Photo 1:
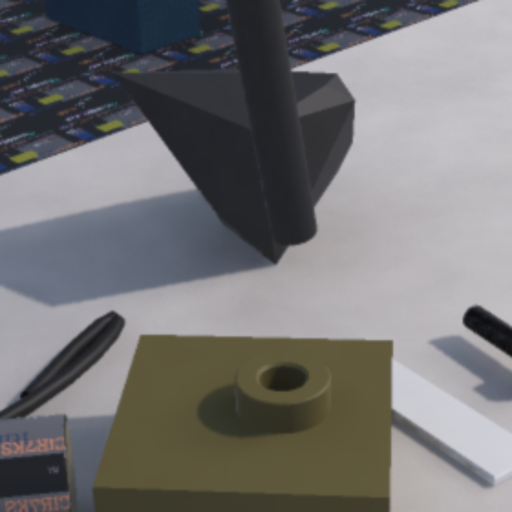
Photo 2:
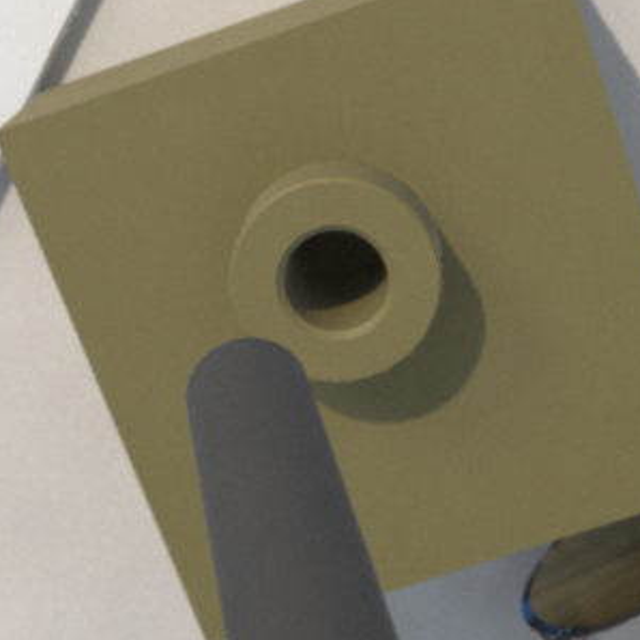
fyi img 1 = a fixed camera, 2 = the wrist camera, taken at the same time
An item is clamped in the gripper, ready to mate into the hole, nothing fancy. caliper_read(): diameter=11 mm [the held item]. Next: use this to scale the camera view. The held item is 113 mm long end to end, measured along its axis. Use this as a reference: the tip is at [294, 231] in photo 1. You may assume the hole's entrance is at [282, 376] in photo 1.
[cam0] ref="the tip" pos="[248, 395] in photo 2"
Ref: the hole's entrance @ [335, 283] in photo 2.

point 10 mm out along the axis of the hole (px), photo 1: [281, 342]
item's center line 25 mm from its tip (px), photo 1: [278, 142]
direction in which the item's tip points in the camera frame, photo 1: [0.16, 0.74, 0.65]
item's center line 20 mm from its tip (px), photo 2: [275, 499]
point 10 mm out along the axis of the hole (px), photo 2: [331, 311]
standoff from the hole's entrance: 37.5 mm
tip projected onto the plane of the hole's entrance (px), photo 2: [280, 272]
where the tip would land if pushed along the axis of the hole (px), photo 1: [296, 364]

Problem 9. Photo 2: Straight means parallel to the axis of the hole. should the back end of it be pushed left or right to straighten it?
left

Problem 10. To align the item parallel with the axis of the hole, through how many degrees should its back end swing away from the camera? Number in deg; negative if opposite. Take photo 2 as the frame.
-1

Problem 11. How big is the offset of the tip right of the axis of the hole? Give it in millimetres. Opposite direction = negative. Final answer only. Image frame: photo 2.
-6.2

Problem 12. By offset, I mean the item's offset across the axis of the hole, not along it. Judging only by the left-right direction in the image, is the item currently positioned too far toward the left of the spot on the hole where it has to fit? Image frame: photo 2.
Yes

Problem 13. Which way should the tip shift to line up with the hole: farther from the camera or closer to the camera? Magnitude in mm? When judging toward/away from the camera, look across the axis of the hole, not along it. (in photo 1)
5.1 mm closer

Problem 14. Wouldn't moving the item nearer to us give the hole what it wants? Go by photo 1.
Yes
